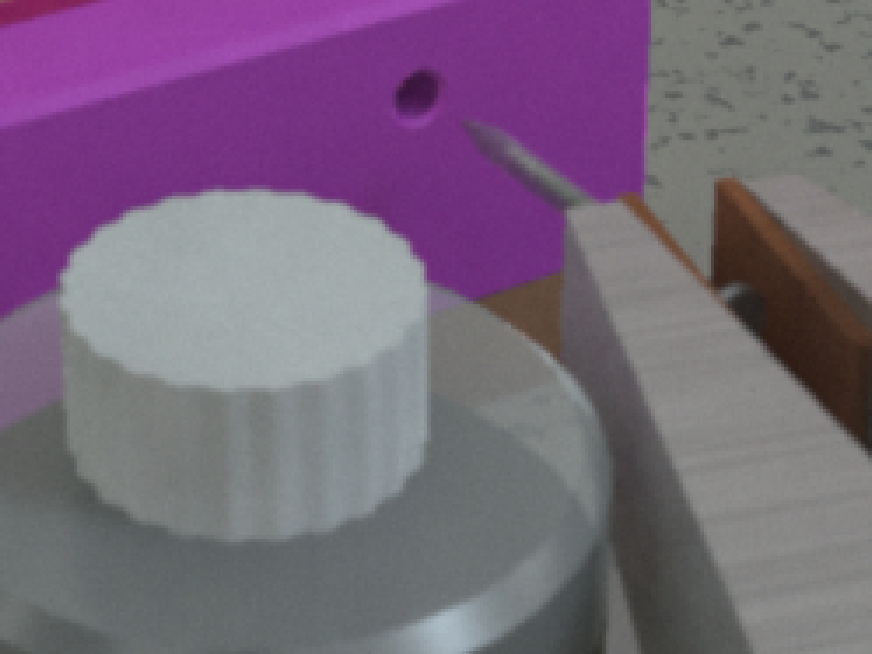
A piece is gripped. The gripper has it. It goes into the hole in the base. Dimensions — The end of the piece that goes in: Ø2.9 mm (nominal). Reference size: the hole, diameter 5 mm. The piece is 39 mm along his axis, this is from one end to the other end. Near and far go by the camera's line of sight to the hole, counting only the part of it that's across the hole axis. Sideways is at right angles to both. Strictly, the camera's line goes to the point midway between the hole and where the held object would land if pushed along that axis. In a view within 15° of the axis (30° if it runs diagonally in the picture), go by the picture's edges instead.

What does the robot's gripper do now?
It's lined up and straight, so slide it straight in.
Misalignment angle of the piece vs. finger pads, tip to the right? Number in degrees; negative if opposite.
-15
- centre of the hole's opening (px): [419, 98]
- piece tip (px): [464, 122]
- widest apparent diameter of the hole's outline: 53 px
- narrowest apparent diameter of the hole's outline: 39 px
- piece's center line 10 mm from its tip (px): [527, 169]
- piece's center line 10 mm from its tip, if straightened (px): [526, 168]
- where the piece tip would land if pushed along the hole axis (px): [428, 95]
